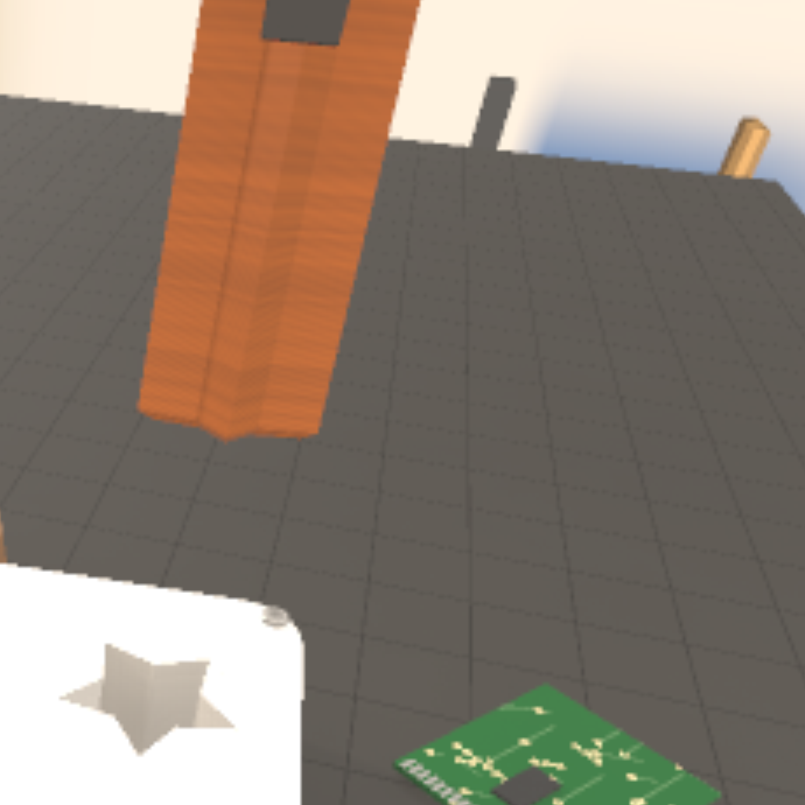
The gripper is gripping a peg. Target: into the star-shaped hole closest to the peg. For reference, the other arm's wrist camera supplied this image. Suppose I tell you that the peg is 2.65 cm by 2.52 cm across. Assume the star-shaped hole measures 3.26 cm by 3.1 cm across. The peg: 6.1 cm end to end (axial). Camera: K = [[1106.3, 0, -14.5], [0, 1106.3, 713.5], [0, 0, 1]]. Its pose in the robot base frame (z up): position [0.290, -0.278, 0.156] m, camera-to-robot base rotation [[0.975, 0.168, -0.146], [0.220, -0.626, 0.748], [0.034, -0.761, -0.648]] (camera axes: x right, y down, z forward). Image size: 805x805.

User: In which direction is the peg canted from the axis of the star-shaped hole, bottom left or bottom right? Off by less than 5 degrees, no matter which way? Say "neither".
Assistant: neither

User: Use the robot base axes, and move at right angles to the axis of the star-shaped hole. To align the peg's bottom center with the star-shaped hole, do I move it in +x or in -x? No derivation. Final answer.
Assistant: -x

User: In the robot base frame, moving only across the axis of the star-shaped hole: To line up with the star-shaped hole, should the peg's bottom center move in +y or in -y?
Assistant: -y

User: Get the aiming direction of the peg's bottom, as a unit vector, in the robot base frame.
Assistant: [-0.01, -0.19, -0.98]

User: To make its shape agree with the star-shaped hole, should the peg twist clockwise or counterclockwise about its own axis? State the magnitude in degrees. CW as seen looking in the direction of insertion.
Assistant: Clockwise, 1.6 degrees

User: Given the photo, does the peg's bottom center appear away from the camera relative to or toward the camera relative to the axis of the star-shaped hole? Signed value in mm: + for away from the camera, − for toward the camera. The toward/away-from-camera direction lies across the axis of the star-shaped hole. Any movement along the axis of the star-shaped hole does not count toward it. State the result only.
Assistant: 1.9

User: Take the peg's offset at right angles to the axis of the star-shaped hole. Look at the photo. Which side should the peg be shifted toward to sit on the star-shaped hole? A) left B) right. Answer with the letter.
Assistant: A

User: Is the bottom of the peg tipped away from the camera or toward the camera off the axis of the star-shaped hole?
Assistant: Toward

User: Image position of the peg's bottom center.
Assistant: [224, 422]

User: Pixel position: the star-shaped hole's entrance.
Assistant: [149, 695]

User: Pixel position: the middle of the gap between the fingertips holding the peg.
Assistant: [291, 47]

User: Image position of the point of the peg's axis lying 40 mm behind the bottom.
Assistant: [283, 124]

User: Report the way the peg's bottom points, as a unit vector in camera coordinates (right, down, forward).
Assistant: [-0.09, 0.87, 0.49]

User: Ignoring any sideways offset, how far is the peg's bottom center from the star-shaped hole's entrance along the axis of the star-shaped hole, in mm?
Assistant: 52.9 mm

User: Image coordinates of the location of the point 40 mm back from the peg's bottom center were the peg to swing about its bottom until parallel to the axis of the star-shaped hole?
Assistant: [279, 131]

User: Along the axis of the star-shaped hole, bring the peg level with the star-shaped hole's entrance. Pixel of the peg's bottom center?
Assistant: [174, 692]

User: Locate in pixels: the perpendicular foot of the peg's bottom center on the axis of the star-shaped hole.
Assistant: [195, 424]
